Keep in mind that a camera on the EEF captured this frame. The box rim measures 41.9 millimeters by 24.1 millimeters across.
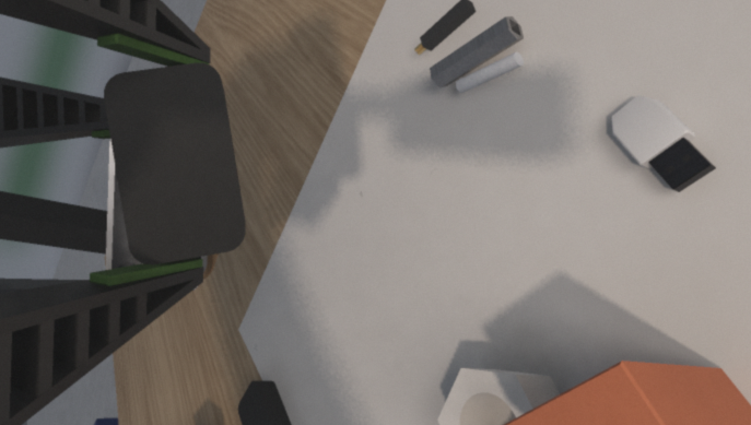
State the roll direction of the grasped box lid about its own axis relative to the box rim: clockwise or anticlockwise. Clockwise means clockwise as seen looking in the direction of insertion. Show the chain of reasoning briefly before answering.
Across its leading end, its midline runs from (169, 79) to (197, 249)
Matched to the box rim, that would run from (186, 78) to (180, 250)
So it's rolled about 11° anticlockwise
Answer: anticlockwise
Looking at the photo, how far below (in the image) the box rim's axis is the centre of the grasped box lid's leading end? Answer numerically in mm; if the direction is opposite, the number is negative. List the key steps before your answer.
Leading end at (183, 164), box rim at (155, 211)
Gap along the axis ≈ 0.2 mm
Pushed straight on, it lands at (183, 164)
Its miss has a component of 46.8 px toward the top of the picture
Scale that way ≈ 3.84 px/mm
Offset = 46.8 / 3.84 = 12.2 mm
Answer: -12.2
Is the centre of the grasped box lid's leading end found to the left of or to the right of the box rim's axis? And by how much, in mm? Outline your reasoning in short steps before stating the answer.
Leading end at (183, 164), box rim at (155, 211)
Gap along the axis ≈ 0.2 mm
Pushed straight on, it lands at (183, 164)
Its miss has a component of 27.8 px to the right
Scale that way ≈ 3.93 px/mm
Offset = 27.8 / 3.93 = 7.1 mm
Answer: right, 7.1 mm
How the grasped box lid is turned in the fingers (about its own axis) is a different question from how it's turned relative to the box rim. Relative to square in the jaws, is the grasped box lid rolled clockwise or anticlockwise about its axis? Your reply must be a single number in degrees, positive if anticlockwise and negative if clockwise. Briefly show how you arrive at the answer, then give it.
Across its leading end, its midline runs from (169, 79) to (197, 249)
Square in the fingers, that would run from (186, 78) to (180, 250)
So it's rolled about 11° anticlockwise
Answer: 11
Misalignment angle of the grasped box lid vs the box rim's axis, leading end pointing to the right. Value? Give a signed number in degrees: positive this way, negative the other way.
0
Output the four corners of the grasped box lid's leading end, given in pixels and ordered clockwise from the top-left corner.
(115, 86), (221, 72), (248, 240), (144, 258)
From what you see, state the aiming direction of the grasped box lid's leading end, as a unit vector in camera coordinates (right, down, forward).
[-0.11, 0.00, 0.99]
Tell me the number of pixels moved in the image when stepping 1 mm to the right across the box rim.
4.0
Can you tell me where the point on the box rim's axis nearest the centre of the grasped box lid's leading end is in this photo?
(155, 211)
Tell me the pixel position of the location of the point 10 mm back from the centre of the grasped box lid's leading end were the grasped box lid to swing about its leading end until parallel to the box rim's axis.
(178, 163)
